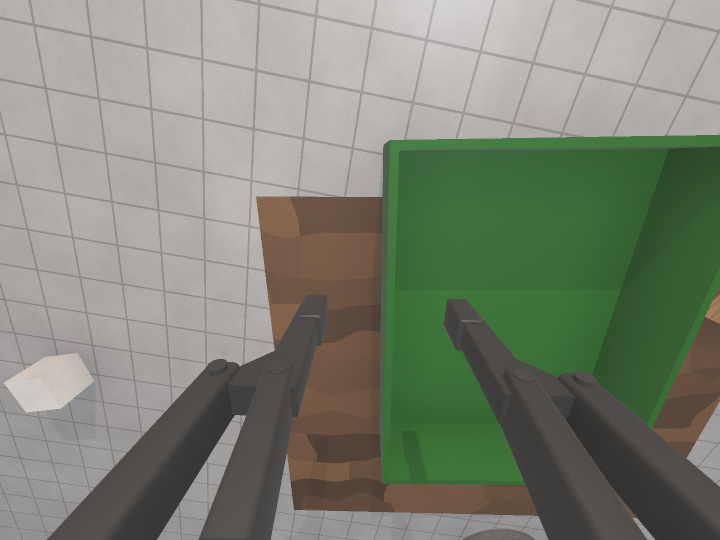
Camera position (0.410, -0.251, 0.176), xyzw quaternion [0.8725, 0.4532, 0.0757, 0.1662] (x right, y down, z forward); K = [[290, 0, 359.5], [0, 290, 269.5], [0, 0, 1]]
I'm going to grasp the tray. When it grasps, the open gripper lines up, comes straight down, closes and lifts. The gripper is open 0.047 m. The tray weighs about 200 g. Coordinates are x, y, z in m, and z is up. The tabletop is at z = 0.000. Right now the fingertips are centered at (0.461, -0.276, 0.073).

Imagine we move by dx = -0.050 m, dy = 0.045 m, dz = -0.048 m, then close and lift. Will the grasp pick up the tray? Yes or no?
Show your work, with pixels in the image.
Open fingertips: (352, 134) and (451, 136)
Their height above the table: 0.026 m
Way in: a finger hits the tray at (465, 146).
Answer: No

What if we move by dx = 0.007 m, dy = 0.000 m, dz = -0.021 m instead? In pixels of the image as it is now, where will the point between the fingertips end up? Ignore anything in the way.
(391, 299)

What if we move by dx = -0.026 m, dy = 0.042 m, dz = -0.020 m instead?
(433, 188)

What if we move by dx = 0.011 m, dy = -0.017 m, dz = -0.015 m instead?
(367, 329)
